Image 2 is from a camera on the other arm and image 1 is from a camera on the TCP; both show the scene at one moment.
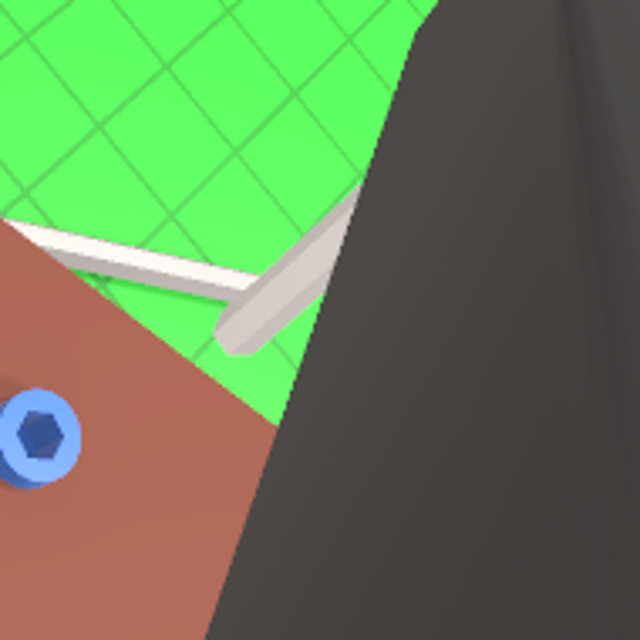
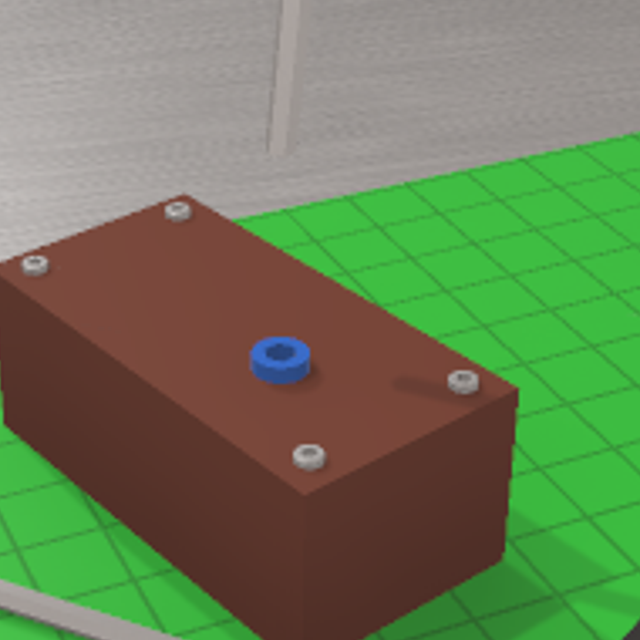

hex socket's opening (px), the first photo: [40, 435]
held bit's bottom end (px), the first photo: [234, 335]
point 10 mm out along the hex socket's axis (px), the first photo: [96, 407]
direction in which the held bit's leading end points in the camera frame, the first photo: [-0.51, 0.54, 0.67]
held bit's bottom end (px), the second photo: [280, 150]
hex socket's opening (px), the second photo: [280, 352]
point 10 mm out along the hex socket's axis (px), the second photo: [280, 292]
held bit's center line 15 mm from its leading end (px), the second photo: [290, 52]
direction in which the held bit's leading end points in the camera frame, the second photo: [-0.04, 0.75, 0.66]
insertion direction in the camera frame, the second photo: [0.03, 0.84, 0.54]
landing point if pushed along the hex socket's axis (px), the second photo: [280, 353]
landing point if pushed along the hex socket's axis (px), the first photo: [40, 433]

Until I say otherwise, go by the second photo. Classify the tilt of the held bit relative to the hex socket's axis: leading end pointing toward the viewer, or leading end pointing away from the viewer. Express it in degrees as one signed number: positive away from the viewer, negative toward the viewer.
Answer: 8

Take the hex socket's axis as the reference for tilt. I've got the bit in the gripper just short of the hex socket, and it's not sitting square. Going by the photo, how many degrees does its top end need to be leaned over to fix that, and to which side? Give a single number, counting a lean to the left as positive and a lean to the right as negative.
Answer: 5°
